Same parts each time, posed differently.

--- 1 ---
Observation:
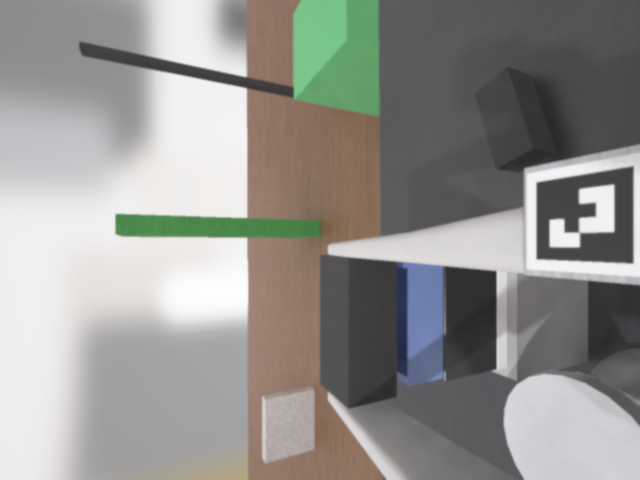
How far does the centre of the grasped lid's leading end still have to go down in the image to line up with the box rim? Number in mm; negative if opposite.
0.0
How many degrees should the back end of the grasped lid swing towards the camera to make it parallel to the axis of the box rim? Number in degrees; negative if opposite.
0
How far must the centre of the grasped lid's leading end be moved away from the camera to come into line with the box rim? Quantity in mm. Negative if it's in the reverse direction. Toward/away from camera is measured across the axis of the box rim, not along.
0.0
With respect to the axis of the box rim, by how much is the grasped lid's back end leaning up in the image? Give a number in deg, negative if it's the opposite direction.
0
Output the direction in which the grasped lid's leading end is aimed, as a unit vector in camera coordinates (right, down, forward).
[0.90, 0.00, 0.44]

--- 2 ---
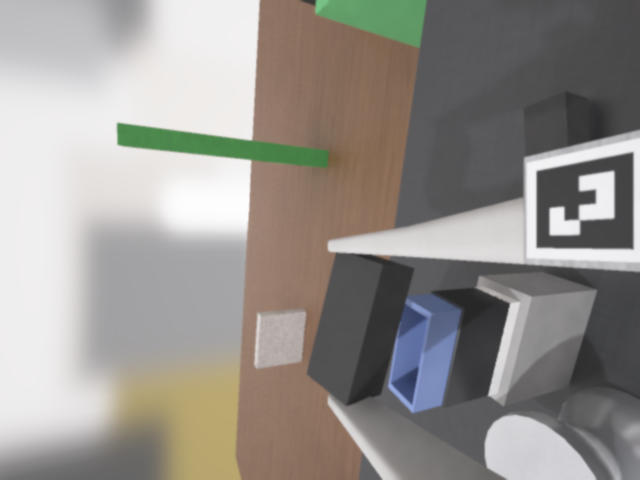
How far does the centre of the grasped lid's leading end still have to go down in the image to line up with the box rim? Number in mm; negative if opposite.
18.0
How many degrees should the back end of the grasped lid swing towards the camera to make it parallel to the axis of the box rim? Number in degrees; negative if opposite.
-20
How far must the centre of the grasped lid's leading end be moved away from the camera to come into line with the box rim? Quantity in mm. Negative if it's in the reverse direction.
12.8
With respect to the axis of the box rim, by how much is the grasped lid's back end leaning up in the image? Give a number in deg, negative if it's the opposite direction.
0
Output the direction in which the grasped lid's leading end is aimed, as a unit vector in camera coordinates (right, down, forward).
[0.71, 0.11, 0.69]

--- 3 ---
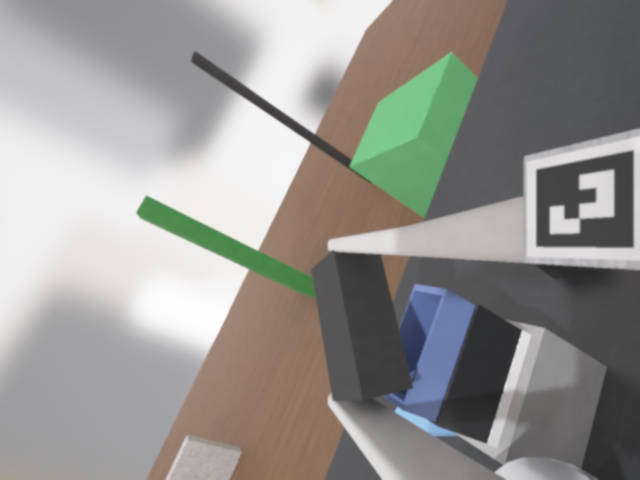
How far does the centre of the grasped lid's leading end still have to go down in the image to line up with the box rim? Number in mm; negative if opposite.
3.0
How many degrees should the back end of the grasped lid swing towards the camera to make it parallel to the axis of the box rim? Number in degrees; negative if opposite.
-2
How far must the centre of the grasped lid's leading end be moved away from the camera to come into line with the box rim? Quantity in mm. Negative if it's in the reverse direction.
-5.1
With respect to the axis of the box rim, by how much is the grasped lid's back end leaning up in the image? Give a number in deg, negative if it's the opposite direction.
-26
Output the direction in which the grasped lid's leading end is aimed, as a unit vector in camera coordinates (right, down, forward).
[0.90, 0.00, 0.44]

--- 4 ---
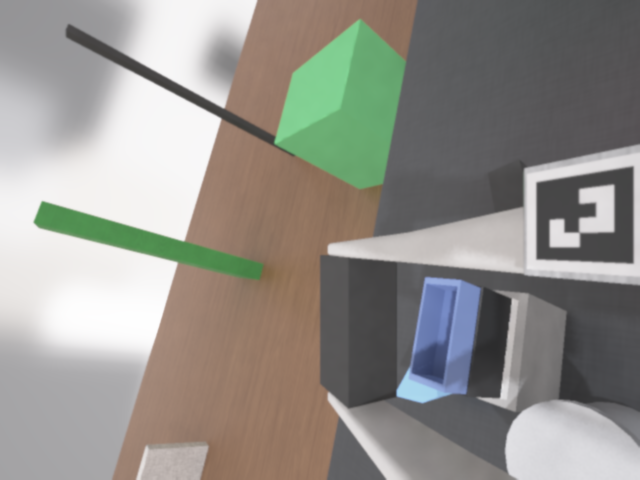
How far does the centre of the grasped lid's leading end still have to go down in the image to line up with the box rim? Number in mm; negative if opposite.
-1.1
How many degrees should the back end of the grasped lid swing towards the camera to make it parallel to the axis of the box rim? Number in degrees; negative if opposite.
12
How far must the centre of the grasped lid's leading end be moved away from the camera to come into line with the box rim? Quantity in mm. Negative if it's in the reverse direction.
-2.6
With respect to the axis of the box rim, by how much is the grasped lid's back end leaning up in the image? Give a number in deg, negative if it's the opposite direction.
-16
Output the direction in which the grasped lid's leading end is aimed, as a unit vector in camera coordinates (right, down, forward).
[0.90, 0.00, 0.44]

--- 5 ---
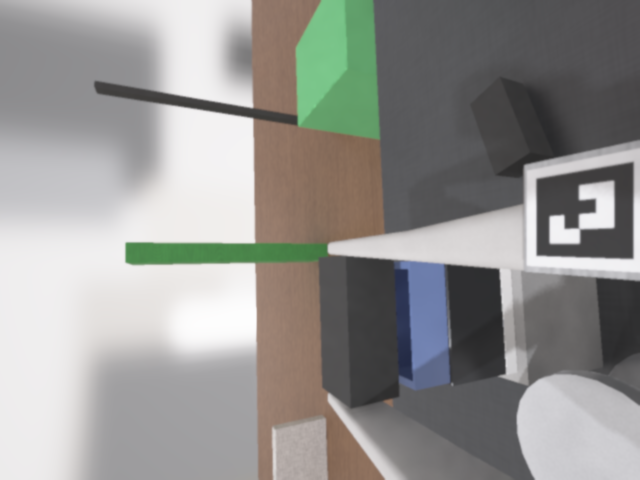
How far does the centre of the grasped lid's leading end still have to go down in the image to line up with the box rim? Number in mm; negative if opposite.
1.4
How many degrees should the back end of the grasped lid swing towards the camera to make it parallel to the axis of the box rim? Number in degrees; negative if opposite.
-1
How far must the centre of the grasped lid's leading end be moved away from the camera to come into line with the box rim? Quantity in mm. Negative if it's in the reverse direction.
-2.3
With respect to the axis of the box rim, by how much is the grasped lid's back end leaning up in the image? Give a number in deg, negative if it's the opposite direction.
-1
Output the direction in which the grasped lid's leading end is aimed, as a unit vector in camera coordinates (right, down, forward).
[0.90, 0.00, 0.44]

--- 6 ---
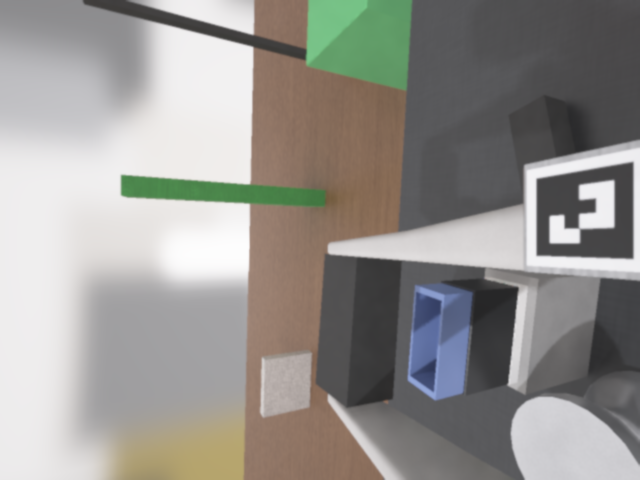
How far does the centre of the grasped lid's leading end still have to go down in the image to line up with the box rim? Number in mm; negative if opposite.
12.0
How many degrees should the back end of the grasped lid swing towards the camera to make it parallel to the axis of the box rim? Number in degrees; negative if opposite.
-5
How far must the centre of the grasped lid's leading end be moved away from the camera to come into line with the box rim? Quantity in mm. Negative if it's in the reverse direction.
13.9
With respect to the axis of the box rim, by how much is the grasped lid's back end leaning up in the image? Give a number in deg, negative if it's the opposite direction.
3
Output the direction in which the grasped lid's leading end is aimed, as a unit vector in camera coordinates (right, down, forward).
[0.87, 0.08, 0.49]

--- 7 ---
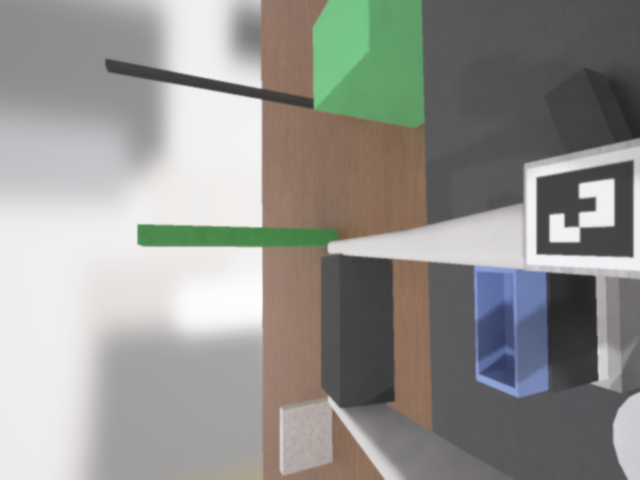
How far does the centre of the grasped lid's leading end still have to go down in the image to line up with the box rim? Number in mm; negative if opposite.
7.5
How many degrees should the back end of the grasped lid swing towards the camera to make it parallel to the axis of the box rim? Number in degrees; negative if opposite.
6
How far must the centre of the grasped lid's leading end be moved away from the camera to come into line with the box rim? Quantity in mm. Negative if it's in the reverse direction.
-20.7
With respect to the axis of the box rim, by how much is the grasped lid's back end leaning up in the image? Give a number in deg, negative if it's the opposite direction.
3
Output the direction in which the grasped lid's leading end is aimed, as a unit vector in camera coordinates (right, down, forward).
[0.96, 0.03, 0.30]

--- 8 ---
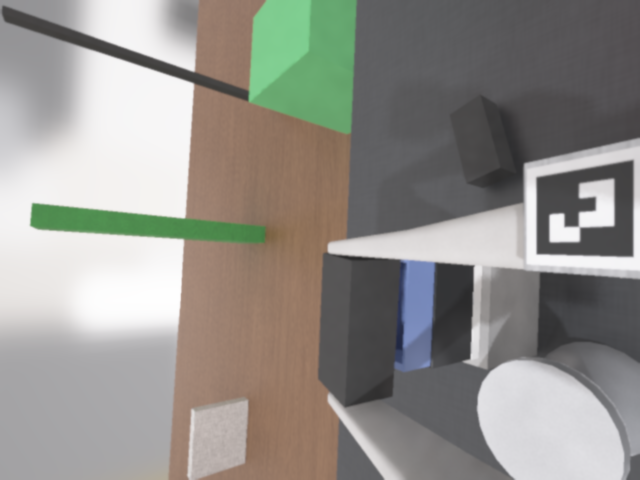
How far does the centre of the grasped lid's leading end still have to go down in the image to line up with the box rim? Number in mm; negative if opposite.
-4.5
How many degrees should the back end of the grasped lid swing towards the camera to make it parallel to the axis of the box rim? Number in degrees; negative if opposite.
11
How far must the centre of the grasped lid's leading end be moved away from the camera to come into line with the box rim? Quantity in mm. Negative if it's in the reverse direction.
6.9
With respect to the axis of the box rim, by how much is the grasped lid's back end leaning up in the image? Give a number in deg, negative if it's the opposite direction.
-1
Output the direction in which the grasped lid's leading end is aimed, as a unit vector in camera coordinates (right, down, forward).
[0.90, 0.00, 0.44]
